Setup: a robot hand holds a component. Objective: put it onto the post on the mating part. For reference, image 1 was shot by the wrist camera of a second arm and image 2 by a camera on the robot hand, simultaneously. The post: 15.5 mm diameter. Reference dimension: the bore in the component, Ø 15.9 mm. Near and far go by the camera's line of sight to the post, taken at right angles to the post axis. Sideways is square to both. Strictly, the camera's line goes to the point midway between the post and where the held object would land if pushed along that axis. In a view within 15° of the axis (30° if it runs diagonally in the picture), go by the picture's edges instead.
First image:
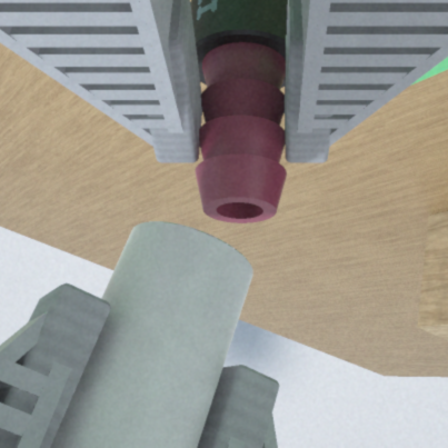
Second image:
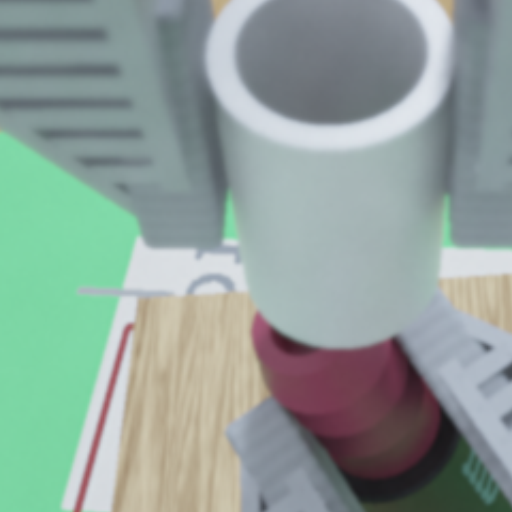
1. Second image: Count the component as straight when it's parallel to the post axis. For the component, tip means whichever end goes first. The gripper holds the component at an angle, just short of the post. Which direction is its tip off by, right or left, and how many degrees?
Left, 16 degrees
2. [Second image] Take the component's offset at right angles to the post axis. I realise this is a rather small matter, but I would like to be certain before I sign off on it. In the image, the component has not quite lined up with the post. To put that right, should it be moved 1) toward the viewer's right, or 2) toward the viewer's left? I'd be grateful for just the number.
2
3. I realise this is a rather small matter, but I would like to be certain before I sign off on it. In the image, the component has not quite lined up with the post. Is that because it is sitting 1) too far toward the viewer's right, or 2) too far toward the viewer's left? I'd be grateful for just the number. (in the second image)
1
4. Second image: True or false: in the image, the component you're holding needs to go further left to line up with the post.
True
